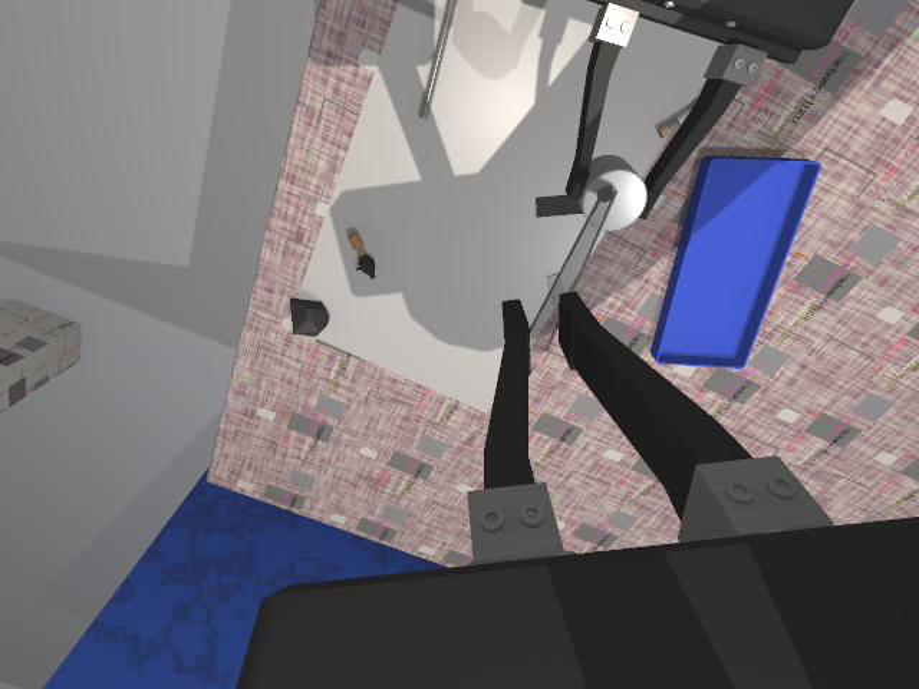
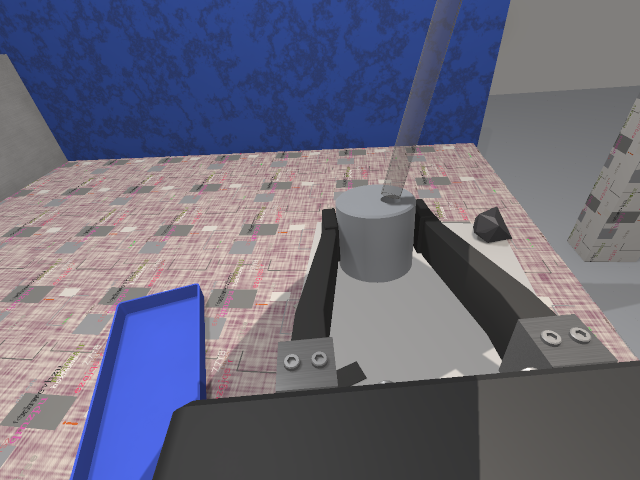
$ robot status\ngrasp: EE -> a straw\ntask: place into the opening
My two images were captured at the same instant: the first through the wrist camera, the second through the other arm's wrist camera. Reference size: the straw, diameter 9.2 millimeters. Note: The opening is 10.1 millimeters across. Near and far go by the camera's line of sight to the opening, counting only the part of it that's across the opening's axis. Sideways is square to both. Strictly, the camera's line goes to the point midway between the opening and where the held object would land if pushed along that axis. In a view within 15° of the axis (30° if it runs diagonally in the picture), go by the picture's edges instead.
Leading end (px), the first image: (609, 192)
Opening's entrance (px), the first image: (605, 194)
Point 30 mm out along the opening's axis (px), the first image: (614, 210)
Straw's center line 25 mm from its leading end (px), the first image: (602, 206)
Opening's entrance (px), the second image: (391, 199)
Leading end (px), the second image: (390, 195)
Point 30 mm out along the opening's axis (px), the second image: (392, 136)
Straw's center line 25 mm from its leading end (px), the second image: (406, 142)
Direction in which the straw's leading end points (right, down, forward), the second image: [-0.19, 0.90, 0.39]
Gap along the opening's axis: 3.0 mm
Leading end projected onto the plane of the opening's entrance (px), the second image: (390, 201)
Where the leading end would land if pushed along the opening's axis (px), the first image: (608, 191)

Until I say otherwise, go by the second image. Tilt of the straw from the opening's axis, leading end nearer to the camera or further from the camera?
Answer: Nearer

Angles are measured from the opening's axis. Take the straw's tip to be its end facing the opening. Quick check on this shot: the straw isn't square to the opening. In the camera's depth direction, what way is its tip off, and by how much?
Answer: Toward the camera, 11°

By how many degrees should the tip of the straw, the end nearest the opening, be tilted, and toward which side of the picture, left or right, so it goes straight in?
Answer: 15° to the right

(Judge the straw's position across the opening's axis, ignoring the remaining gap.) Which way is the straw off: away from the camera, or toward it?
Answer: toward

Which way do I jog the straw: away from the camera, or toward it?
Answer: away

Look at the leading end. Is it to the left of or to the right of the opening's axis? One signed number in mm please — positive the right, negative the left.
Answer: -0.3
